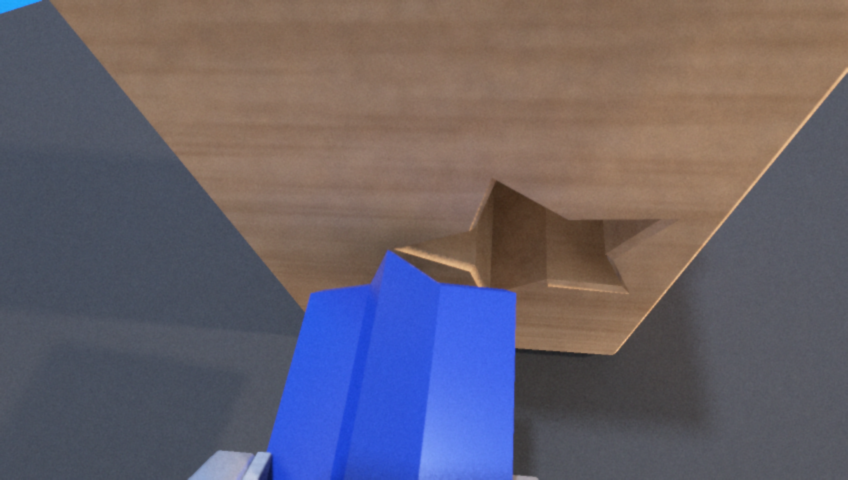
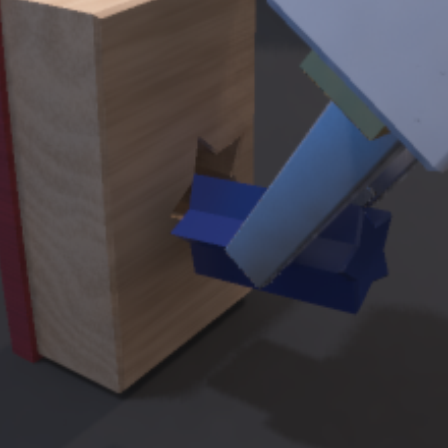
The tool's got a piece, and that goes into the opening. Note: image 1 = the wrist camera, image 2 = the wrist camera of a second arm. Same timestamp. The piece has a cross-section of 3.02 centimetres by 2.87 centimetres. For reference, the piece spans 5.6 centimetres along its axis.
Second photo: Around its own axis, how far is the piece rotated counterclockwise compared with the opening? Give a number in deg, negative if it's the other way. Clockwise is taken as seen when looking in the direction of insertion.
-10

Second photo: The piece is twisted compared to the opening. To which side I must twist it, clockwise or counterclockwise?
Counterclockwise

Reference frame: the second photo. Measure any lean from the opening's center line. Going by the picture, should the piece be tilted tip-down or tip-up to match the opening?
tip-up

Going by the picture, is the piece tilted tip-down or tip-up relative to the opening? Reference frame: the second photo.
tip-down

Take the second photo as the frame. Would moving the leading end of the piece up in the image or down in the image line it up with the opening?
Up

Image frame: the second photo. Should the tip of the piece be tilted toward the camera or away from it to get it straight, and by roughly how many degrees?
Toward the camera, 4°

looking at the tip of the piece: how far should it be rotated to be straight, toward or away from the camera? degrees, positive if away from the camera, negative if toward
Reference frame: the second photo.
-4°

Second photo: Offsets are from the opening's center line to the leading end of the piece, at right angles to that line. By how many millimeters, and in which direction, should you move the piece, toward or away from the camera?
14.0 mm away from the camera
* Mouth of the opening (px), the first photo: (532, 255)
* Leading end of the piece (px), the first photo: (416, 304)
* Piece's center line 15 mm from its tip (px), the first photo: (402, 404)
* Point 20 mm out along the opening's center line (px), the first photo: (532, 388)
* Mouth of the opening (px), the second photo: (212, 189)
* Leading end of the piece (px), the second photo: (202, 219)
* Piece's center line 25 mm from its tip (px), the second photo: (272, 235)
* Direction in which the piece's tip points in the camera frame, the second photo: [-0.84, -0.17, 0.52]
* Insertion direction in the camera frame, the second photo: [-0.84, -0.27, 0.46]
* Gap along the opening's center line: 8.8 mm
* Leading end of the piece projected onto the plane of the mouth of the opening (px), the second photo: (178, 211)
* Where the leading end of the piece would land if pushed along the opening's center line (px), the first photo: (422, 251)

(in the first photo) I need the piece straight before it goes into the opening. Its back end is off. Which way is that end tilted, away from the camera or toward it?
Toward the camera.

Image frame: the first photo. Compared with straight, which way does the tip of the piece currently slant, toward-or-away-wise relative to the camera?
Away from the camera
